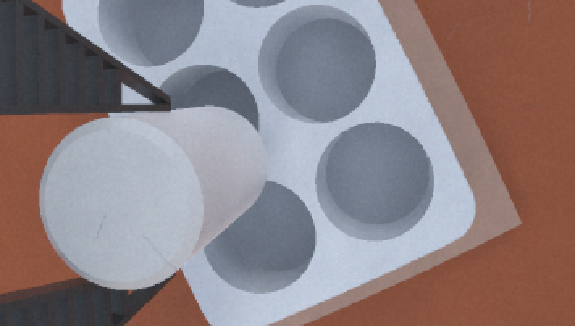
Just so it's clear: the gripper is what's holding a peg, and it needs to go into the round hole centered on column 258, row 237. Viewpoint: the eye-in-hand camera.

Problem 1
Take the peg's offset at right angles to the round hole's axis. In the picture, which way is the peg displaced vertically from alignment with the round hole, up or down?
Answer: Up

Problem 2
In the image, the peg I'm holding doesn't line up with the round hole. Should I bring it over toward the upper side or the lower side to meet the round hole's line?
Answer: lower

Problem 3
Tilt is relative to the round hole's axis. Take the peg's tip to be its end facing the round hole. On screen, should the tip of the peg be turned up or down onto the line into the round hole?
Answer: down

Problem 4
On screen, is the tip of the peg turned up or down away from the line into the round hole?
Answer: up

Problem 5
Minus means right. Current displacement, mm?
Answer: 12.0 mm
